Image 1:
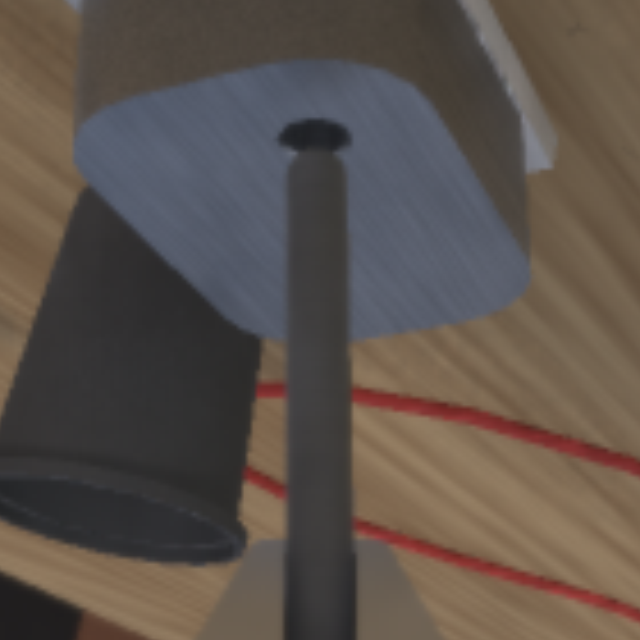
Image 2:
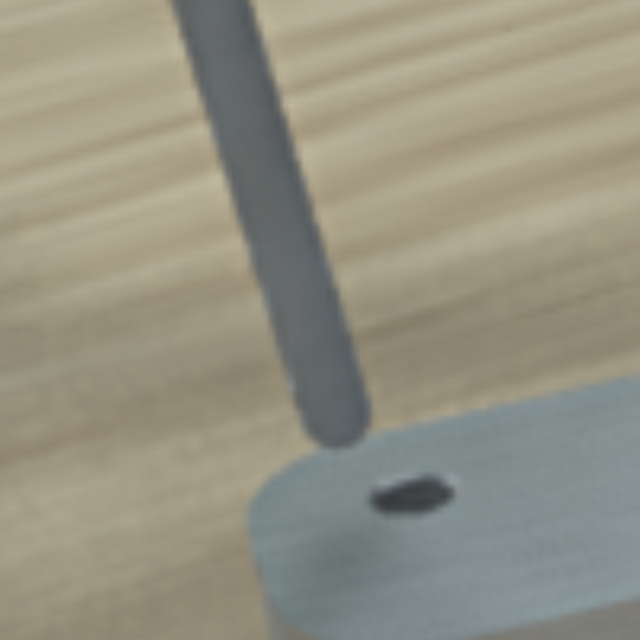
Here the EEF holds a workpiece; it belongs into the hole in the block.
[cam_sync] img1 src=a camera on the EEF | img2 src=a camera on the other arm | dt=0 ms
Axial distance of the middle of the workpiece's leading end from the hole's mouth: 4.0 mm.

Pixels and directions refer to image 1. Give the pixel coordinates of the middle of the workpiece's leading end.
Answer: (316, 154)

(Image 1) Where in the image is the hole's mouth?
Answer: (314, 139)

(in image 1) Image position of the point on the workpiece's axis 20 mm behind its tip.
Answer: (318, 366)

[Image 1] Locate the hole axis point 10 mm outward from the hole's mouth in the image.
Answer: (314, 244)

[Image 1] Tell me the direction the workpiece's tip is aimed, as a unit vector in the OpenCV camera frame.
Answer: [-0.01, -0.89, 0.46]

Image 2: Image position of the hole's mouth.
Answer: (413, 494)

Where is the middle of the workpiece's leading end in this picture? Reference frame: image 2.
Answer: (345, 444)

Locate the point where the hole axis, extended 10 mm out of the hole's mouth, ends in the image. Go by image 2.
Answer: (389, 364)

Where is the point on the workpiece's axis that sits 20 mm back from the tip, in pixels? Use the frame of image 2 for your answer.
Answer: (264, 176)

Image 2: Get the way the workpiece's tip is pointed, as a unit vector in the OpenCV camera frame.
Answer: [0.17, 0.86, 0.48]

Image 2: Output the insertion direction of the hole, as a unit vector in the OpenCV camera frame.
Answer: [0.07, 0.86, 0.50]

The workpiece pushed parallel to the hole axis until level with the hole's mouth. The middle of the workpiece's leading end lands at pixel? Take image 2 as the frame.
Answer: (355, 496)

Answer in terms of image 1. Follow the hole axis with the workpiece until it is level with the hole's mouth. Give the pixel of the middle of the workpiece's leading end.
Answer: (316, 112)

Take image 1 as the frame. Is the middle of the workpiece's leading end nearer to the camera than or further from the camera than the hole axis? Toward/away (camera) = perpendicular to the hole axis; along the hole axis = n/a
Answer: Nearer

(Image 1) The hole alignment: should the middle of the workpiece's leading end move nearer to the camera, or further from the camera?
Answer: Further

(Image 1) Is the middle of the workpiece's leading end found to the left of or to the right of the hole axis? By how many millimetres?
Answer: Right, 0.1 mm

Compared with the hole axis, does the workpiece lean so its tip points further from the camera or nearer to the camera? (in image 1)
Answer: Further

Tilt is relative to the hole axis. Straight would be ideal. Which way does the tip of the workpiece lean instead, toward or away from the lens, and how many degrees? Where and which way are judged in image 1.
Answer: Away from the lens, 6°
